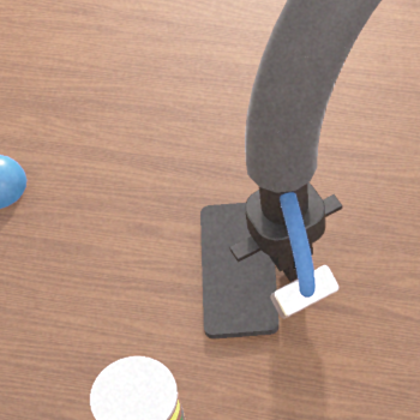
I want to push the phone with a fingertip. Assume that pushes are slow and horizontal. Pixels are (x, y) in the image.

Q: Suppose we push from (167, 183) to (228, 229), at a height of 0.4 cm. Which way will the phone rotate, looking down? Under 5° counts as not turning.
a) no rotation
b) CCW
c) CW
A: c
